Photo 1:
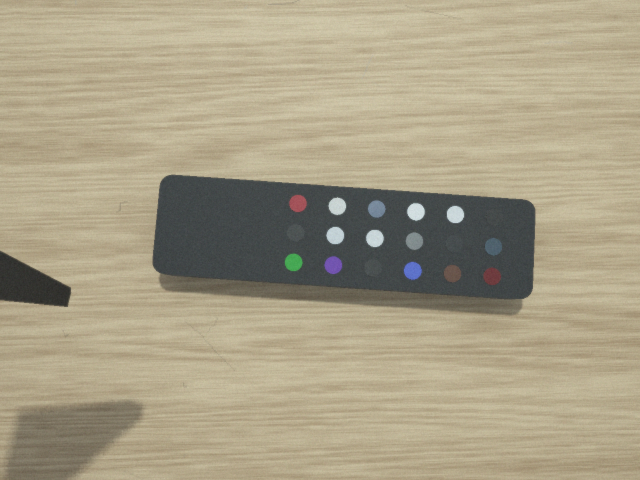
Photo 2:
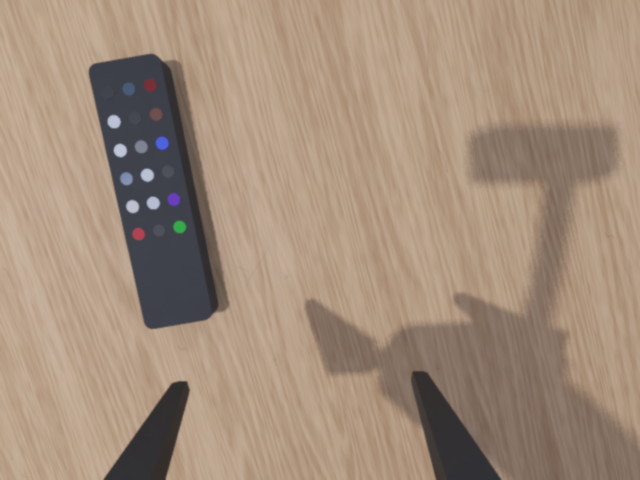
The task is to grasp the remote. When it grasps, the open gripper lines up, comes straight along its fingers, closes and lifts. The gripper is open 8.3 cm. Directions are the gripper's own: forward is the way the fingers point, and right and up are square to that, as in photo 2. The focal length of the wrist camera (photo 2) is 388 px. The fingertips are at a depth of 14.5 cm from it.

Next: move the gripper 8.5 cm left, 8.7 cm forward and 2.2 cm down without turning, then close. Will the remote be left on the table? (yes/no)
no

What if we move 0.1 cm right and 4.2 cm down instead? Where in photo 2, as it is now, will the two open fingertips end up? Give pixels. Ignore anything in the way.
(211, 450) and (405, 441)

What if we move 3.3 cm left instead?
(98, 389) and (321, 379)

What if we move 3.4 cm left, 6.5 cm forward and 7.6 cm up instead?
(111, 137) and (311, 130)
